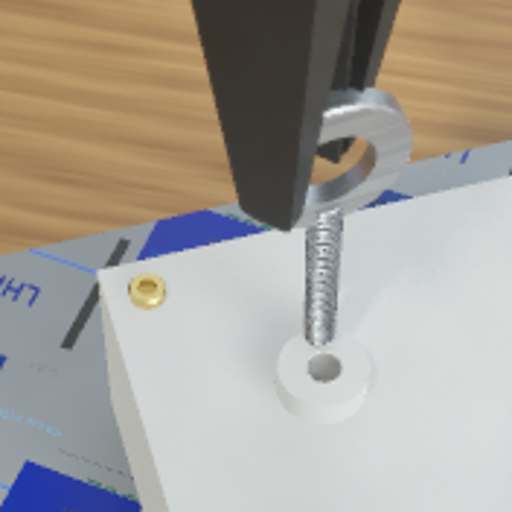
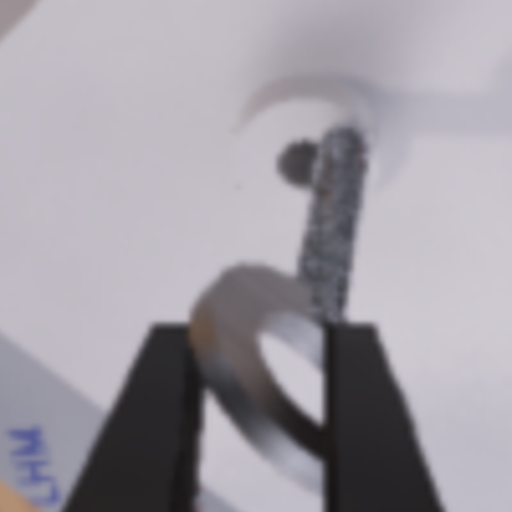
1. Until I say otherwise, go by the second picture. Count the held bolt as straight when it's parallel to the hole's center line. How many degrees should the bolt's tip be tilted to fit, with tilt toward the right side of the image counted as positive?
-5°
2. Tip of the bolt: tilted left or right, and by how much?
Right by 5°
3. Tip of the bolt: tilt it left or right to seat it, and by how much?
Left by 5°
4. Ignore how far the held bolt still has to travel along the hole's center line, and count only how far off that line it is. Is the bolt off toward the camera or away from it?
toward
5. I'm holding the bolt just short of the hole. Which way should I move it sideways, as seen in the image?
Left.
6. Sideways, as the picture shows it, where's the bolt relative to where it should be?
Too far right
